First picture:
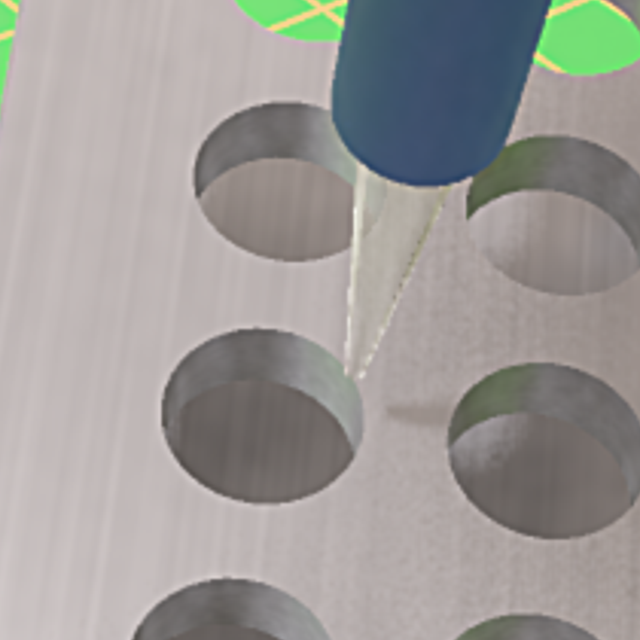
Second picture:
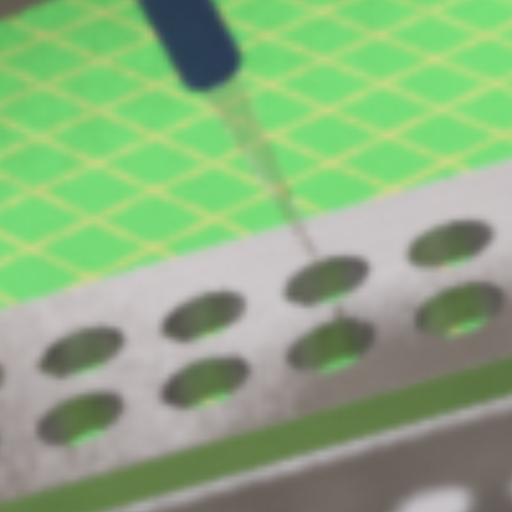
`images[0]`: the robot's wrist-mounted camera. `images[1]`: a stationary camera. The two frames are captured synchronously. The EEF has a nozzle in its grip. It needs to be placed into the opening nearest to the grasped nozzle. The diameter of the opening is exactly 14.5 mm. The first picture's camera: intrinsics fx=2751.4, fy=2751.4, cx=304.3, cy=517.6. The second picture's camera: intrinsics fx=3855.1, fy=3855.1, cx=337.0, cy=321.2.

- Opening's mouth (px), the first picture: (262, 414)
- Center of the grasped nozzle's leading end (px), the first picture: (354, 371)
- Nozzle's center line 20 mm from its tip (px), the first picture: (387, 242)
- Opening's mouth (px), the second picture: (326, 280)
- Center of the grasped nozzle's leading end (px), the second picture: (318, 263)
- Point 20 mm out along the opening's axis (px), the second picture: (288, 173)
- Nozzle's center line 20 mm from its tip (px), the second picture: (263, 161)
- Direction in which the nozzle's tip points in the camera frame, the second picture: [0.42, 0.77, 0.48]
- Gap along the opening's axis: 7 mm
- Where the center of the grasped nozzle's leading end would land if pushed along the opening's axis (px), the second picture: (330, 297)
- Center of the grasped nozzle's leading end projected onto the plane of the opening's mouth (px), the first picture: (346, 419)
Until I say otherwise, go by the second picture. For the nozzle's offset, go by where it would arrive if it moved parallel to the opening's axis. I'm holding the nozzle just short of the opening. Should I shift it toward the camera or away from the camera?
I should shift it away from the camera.
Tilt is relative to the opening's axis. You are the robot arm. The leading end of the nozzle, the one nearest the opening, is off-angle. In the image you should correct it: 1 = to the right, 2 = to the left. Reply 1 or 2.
2
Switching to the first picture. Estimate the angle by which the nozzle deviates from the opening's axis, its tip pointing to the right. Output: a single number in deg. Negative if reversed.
-1
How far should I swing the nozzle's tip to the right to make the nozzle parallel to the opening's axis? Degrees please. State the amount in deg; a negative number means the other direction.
1
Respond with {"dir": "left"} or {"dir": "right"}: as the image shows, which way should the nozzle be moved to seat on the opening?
{"dir": "left"}
